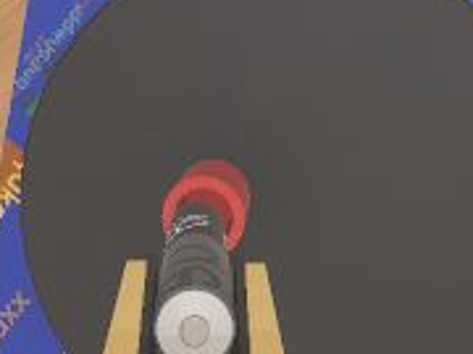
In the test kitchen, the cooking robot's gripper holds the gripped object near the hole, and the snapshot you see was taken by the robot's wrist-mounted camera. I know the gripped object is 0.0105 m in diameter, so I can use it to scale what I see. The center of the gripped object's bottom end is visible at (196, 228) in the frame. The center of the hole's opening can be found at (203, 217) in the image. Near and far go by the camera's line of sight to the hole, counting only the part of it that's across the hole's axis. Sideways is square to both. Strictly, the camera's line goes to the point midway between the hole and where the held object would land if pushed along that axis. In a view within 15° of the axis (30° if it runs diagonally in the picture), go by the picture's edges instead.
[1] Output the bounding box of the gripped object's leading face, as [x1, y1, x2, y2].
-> [169, 201, 223, 255]
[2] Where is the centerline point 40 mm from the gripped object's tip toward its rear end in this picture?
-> (194, 315)
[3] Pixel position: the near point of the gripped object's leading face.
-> (208, 204)
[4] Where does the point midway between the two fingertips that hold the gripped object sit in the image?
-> (195, 291)
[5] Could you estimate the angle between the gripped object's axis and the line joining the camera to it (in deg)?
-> 16°
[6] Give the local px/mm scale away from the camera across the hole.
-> 4.9
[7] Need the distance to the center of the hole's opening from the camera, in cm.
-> 14.5 cm
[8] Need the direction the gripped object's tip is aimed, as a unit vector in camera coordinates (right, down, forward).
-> [0.00, 0.01, 1.00]
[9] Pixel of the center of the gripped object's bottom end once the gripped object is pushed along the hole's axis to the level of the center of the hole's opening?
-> (203, 215)
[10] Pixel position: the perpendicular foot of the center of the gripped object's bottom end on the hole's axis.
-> (196, 231)
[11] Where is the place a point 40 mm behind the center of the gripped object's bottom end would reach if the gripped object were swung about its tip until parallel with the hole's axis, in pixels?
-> (155, 312)
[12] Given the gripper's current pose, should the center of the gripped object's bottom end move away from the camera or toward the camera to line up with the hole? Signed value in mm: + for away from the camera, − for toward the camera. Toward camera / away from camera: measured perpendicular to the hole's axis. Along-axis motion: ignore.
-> +0.5
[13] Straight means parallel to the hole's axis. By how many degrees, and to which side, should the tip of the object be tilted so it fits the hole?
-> 7° to the right
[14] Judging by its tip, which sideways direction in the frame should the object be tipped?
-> Right
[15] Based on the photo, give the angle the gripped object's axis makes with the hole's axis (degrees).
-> 7°
